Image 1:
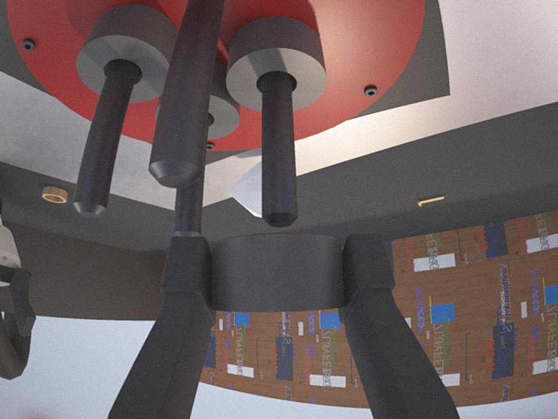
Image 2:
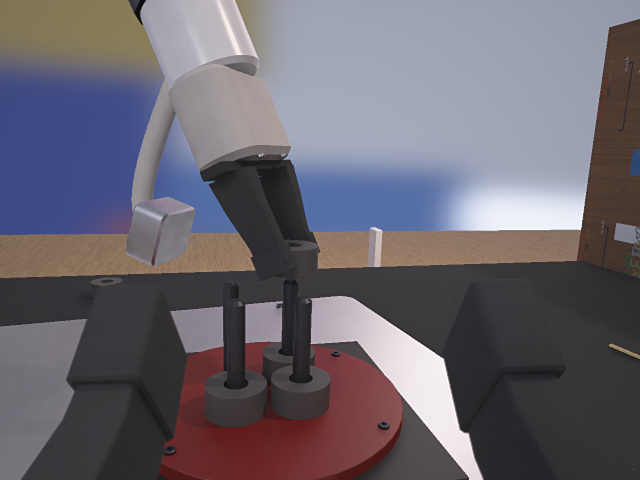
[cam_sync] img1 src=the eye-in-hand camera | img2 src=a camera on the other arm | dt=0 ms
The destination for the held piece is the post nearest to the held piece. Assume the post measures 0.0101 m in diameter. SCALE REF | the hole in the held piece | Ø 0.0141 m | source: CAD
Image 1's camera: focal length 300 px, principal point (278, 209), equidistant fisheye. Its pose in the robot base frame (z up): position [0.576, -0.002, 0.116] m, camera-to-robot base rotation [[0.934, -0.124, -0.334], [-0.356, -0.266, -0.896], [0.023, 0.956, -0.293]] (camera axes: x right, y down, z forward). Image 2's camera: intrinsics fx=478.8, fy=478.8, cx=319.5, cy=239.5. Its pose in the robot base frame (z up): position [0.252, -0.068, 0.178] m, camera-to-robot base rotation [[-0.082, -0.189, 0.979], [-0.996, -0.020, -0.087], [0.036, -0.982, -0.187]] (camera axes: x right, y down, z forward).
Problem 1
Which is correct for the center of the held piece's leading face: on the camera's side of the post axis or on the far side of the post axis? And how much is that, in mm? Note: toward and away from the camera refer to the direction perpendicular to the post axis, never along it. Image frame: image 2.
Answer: 1.0 mm to the camera's side
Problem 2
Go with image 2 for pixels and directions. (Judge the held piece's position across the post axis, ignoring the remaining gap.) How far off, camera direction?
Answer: 1.0 mm too close to the camera.
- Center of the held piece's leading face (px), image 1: (276, 246)
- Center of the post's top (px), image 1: (280, 224)
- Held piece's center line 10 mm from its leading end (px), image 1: (277, 283)
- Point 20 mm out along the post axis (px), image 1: (281, 298)
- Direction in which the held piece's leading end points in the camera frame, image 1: [-0.02, -0.96, 0.29]
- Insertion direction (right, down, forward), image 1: [-0.02, -0.96, 0.29]
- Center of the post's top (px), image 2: (290, 279)
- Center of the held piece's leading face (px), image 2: (290, 270)
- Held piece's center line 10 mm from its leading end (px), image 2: (290, 255)
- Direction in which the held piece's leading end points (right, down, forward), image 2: [-0.04, 0.98, 0.19]
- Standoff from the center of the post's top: 6.0 mm
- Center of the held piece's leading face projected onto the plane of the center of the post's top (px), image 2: (290, 280)
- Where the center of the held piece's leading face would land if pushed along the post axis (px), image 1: (276, 224)
